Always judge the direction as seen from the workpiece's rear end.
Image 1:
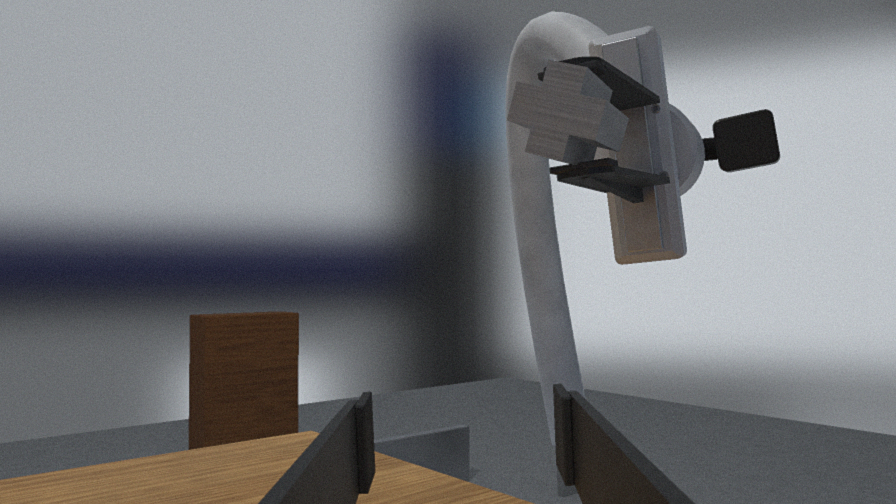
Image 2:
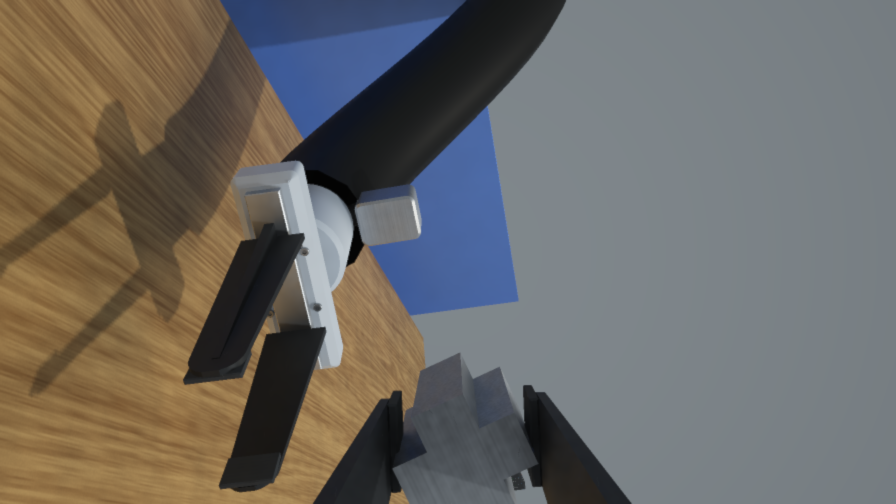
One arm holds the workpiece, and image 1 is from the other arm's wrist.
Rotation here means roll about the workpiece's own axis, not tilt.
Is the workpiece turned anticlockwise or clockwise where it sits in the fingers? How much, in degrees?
23 deg anticlockwise

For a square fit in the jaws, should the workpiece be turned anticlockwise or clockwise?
clockwise
